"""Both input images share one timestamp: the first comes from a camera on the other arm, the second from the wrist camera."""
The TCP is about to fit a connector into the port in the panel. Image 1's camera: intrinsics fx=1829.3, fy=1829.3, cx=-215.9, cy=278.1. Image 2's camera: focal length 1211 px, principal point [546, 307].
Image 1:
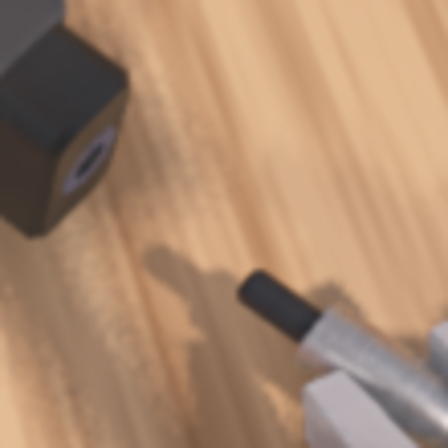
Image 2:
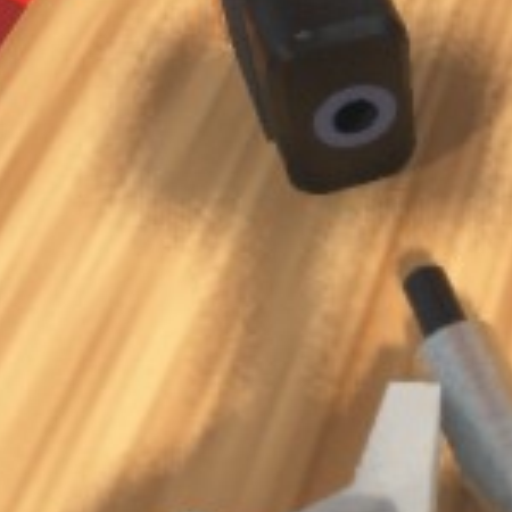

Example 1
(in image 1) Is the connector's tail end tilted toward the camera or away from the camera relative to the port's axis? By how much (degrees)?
toward, 1°
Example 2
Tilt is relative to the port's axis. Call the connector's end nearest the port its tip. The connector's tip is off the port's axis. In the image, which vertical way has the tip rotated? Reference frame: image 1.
Down
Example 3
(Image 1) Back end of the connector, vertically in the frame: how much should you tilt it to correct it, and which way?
2°, down
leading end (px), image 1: [245, 281]
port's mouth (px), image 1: [89, 160]
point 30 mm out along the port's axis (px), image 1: [269, 298]
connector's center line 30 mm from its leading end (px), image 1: [441, 422]
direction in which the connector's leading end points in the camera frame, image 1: [-0.74, -0.59, 0.32]
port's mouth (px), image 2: [355, 116]
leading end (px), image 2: [421, 275]
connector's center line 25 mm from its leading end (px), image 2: [501, 450]
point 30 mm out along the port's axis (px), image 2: [432, 299]
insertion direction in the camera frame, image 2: [-0.38, -0.78, 0.49]
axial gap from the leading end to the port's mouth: 26.1 mm
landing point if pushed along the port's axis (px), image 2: [355, 118]
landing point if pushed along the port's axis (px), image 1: [89, 161]
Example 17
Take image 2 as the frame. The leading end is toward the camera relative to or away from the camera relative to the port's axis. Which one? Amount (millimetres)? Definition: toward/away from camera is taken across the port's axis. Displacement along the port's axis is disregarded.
away, 0.3 mm
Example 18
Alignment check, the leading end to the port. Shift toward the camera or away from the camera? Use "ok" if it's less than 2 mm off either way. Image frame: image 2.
ok
